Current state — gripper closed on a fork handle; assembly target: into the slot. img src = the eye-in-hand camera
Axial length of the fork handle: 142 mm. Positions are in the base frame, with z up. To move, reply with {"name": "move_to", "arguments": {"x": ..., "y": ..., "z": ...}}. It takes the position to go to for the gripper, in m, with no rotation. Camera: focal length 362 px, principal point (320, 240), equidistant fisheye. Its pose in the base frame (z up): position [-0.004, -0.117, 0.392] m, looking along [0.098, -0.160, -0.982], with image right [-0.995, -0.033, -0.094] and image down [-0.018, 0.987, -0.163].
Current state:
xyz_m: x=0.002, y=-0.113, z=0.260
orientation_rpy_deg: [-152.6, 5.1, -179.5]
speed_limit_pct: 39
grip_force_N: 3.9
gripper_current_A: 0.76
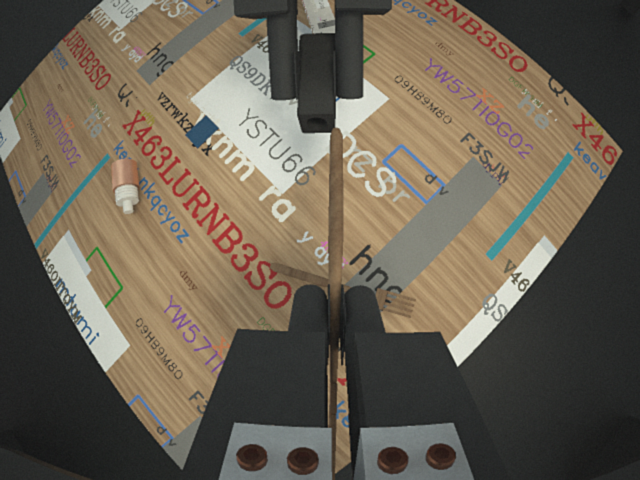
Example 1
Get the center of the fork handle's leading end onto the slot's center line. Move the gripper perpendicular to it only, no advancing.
{"name": "move_to", "arguments": {"x": 0.011, "y": -0.113, "z": 0.260}}
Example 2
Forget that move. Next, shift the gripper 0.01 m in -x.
{"name": "move_to", "arguments": {"x": -0.008, "y": -0.113, "z": 0.260}}
